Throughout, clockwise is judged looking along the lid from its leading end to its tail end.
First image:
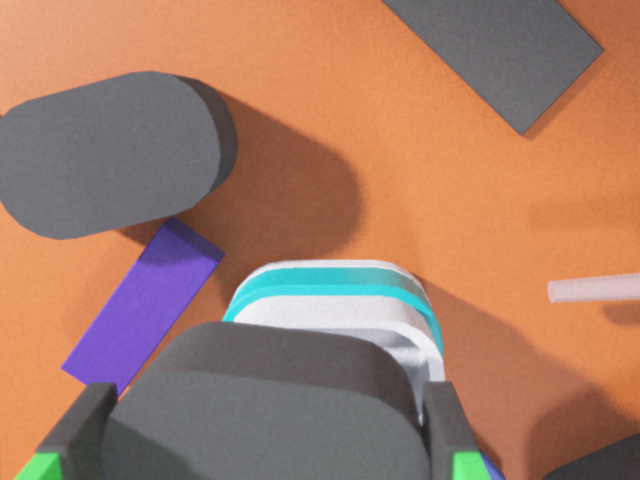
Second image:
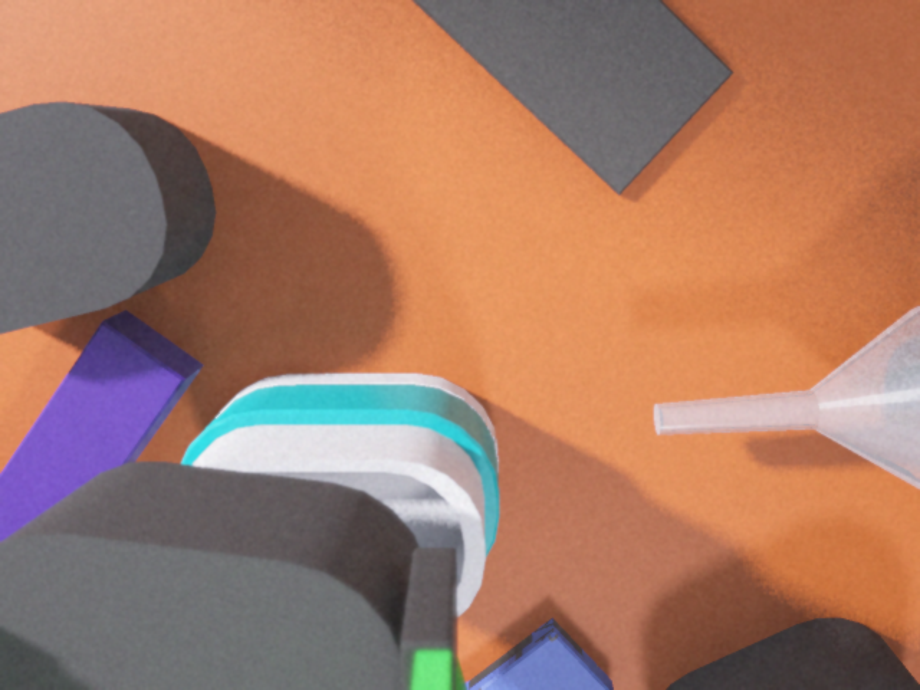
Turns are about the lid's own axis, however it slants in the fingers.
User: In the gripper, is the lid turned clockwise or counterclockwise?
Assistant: Counterclockwise
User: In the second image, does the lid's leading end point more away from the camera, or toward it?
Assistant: Away
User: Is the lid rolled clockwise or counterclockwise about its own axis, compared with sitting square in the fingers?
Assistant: Counterclockwise
